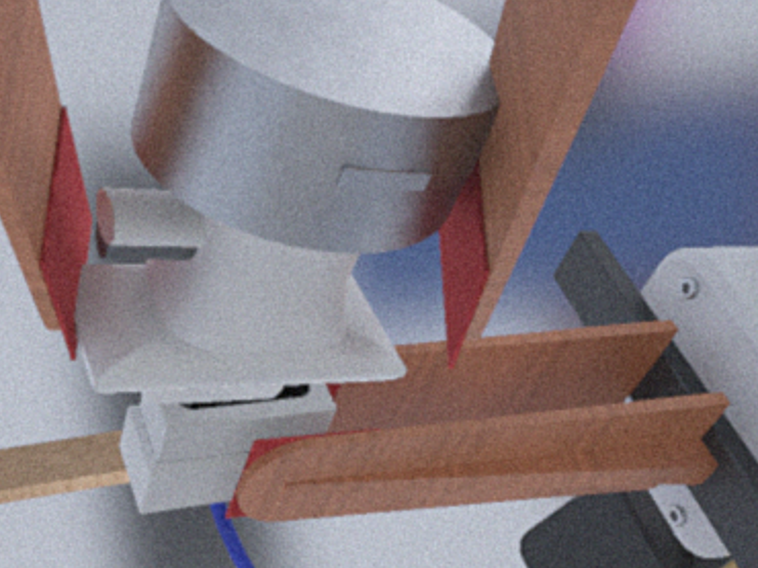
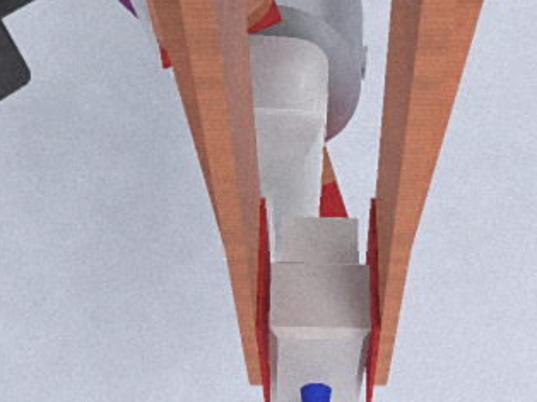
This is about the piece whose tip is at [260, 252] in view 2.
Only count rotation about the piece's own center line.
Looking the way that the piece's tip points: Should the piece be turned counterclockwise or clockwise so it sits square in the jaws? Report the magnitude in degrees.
Clockwise, 20.9°
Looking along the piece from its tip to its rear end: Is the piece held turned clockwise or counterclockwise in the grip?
Clockwise
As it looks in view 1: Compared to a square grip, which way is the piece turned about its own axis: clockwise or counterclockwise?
Counterclockwise
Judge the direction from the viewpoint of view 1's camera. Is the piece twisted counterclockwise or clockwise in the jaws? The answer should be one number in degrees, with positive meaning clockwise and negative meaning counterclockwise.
-20.9
